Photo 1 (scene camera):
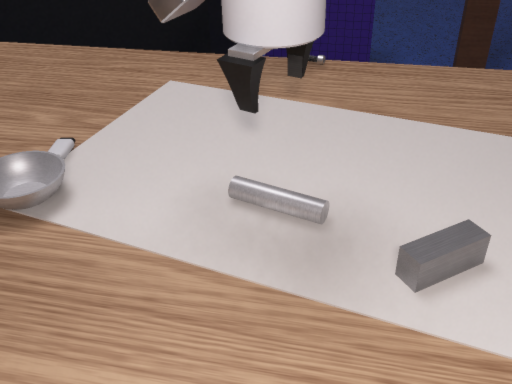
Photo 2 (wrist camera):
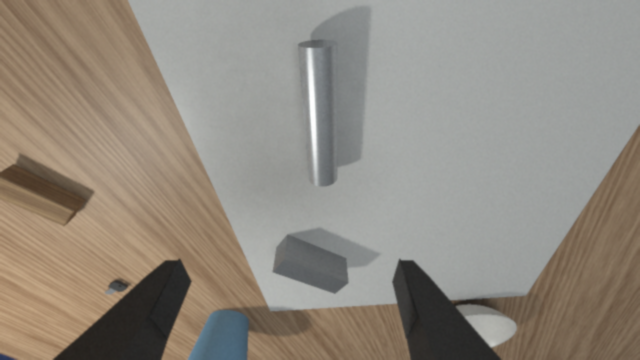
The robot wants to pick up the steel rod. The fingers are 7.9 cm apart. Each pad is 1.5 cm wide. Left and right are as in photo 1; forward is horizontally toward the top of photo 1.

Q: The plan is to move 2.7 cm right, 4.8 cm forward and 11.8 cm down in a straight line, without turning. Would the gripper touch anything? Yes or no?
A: Yes
